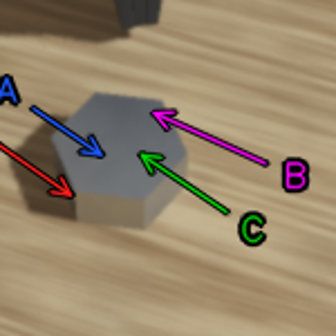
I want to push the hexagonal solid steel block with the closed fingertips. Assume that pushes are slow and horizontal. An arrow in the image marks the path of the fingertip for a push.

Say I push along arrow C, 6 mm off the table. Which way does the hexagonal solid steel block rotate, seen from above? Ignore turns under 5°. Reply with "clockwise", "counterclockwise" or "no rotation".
counterclockwise
